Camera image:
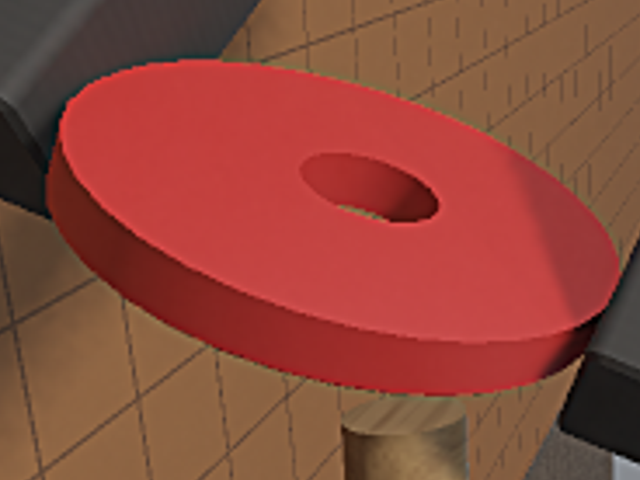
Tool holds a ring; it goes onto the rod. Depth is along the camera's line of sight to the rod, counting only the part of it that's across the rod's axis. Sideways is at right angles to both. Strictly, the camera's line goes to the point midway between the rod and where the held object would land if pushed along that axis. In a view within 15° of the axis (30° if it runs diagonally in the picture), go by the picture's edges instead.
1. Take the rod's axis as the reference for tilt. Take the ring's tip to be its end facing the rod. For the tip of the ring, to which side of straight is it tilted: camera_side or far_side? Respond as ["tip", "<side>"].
["tip", "far_side"]
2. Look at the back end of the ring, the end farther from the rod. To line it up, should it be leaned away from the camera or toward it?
Away
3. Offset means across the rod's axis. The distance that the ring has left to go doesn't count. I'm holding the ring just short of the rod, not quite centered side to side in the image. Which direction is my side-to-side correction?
Rightward.
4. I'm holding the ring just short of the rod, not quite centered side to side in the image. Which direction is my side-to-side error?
Leftward.
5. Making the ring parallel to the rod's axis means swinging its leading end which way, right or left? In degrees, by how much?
19° right
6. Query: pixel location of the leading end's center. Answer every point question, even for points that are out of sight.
[353, 238]
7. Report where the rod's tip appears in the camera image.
[404, 413]
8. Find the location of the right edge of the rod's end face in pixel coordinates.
[466, 407]
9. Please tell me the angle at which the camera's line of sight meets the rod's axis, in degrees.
71
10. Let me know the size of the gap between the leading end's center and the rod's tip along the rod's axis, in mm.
12.9
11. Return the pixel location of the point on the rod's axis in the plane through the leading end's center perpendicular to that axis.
[396, 239]
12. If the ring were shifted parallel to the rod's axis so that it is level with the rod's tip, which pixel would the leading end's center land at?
[363, 413]
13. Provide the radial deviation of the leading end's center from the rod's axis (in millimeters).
3.0
